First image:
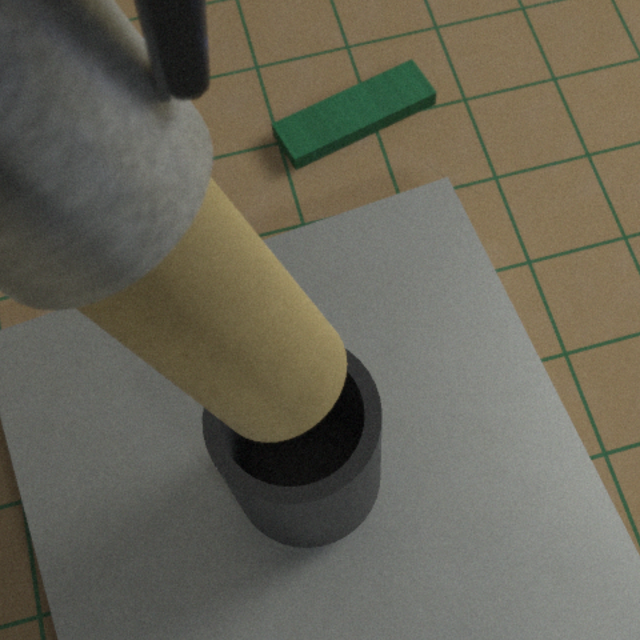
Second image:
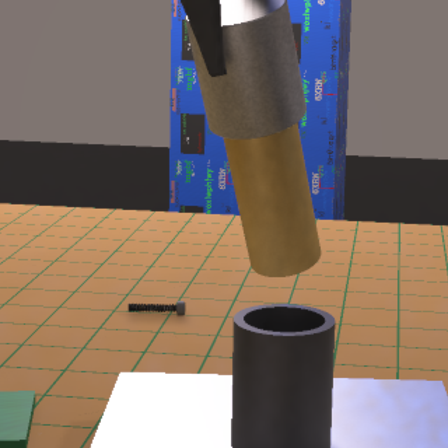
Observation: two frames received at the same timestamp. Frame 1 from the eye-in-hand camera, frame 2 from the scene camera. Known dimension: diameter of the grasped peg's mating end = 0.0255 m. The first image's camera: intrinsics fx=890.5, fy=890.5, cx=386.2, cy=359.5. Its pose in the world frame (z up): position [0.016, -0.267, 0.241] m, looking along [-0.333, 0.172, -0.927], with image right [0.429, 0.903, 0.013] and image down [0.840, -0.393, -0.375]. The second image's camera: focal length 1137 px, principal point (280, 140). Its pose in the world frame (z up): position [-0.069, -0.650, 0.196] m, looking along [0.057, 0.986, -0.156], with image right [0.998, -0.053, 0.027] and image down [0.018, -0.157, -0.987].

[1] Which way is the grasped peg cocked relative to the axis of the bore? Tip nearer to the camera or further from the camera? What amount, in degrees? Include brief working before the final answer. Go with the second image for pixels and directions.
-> If it were straight, the grasped peg would be seen about 75° from end-on
It's seen about 59° from end-on
Its tail end leans 75 - 59 = 16° nearer to the camera, so its tip points further from the camera
Answer: further, 16°
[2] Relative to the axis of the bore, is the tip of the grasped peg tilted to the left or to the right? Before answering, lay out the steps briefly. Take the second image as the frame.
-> Tip at (285, 257)
50 mm back along its center line: (260, 131)
If it were straight, that would be at (289, 118)
The difference has a component of 28.2 px to the left
At about 2.92 px/mm, that's 28.2 / 2.92 = 9.7 mm
Its tail end leans asin(9.7 / 50) = 11° that way, so its tip points to the right
Answer: right
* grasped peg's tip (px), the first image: (280, 375)
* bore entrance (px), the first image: (292, 415)
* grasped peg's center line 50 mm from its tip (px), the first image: (121, 219)
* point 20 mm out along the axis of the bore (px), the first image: (283, 381)
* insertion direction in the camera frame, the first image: [-0.01, 0.37, 0.93]
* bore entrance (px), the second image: (284, 319)
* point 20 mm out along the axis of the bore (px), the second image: (285, 265)
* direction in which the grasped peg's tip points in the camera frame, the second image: [0.17, 0.89, 0.42]
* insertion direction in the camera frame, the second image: [-0.03, 0.99, 0.16]
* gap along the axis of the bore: 22.8 mm
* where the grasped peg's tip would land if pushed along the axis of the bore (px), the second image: (284, 319)
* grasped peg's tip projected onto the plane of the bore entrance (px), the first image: (291, 415)
